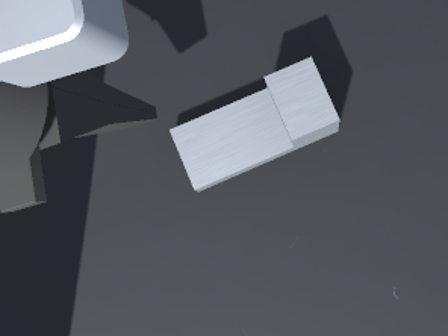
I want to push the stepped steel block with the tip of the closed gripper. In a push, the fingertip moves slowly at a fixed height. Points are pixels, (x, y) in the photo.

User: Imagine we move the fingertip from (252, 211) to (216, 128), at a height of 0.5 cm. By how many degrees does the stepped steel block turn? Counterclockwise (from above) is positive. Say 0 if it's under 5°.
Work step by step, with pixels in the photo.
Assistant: In the photo, it goes mostly up.
The center of mass is at (272, 120).
The push's line passes left of the center of mass.
Pushing up, left of the center of mass, turns it clockwise.
Answer: -38
